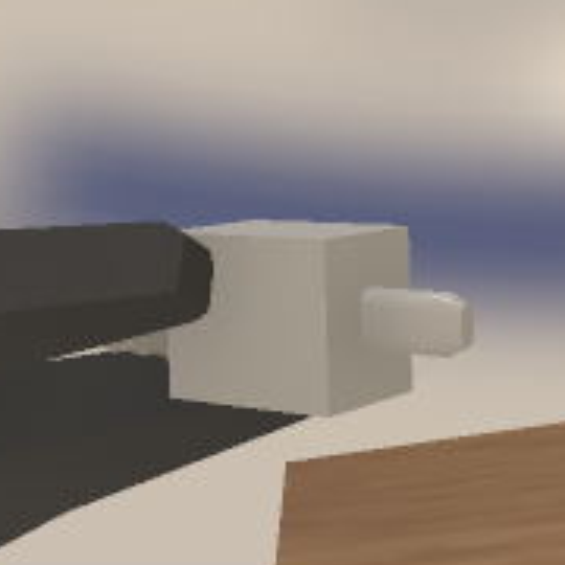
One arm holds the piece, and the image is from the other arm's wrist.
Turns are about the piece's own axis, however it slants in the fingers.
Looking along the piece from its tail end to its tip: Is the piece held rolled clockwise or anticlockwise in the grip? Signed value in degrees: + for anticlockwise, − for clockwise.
-30
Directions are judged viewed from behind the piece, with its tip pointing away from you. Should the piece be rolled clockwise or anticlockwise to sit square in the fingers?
Anticlockwise
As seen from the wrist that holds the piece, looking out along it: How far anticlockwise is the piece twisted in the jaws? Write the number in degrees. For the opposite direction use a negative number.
-30
